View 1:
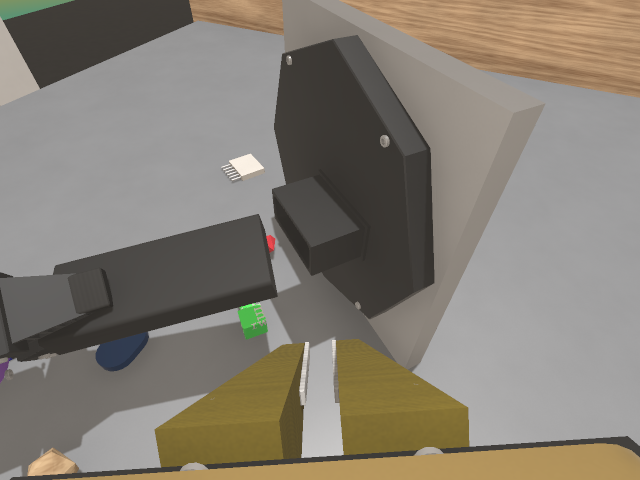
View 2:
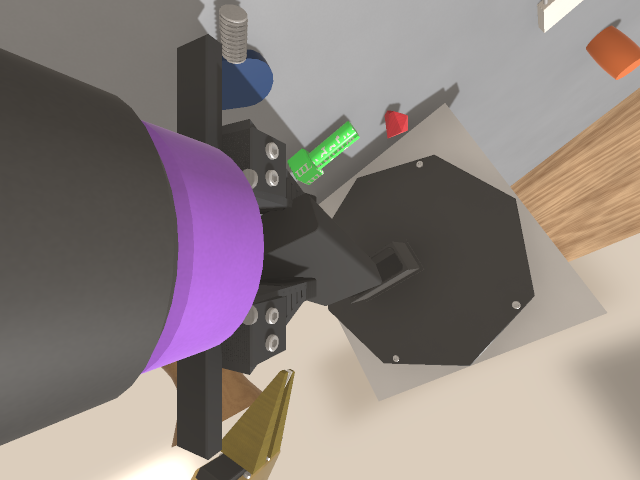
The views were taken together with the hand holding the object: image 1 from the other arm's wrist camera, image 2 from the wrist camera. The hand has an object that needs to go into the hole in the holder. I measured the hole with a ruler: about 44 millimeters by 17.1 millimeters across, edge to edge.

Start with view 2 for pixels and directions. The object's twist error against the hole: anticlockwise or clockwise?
The twist error is clockwise.
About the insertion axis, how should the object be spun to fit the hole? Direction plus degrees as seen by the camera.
CCW 6°
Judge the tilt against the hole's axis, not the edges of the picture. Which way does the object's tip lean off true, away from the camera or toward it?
Away
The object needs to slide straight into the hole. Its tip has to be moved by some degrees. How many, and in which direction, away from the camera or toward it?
11 degrees, toward the camera.
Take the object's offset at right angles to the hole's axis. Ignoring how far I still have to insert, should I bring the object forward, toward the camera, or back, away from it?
I should bring it forward.
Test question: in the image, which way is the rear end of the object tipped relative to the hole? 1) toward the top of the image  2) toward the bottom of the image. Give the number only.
1
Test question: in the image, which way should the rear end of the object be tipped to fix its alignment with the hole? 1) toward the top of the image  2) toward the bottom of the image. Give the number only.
2
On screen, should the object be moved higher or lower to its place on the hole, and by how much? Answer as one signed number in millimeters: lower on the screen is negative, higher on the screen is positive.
+4.8 mm
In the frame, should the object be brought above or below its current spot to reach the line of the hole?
Above
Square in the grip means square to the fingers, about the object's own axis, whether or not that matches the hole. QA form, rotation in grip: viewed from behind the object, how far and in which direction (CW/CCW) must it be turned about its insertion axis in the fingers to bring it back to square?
25° CW
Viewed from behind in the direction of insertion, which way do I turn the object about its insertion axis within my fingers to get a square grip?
Clockwise
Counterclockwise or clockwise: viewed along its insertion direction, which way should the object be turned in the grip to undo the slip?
It should be turned clockwise in the grip.
